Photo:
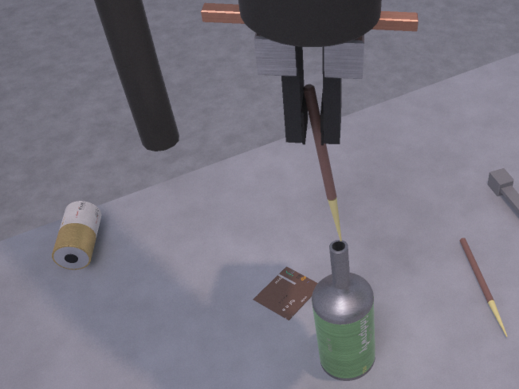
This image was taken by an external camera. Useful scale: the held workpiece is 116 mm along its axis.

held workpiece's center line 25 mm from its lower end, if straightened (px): (338,213)
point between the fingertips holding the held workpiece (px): (314,131)

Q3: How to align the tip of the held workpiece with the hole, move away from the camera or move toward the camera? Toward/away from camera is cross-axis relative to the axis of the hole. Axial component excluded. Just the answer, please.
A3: away

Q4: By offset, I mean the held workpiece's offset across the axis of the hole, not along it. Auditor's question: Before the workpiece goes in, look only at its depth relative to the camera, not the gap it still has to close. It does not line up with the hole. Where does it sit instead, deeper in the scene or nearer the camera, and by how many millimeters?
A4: Nearer the camera, 3.8 mm
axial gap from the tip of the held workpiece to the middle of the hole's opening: 9.0 mm
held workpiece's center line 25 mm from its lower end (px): (335,212)

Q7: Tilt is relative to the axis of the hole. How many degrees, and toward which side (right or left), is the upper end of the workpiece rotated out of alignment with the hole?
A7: 5° to the left

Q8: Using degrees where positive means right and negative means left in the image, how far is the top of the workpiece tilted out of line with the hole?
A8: -5°
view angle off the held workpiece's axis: 46 deg

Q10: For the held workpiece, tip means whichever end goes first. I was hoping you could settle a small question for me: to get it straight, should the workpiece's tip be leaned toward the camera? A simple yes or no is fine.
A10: No

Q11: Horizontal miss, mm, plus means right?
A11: 1.9 mm

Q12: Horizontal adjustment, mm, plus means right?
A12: -1.9 mm
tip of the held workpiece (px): (341,240)
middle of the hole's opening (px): (338,246)
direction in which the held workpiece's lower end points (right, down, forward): [0.11, 0.73, 0.67]
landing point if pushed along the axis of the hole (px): (341,249)
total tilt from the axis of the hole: 6 deg
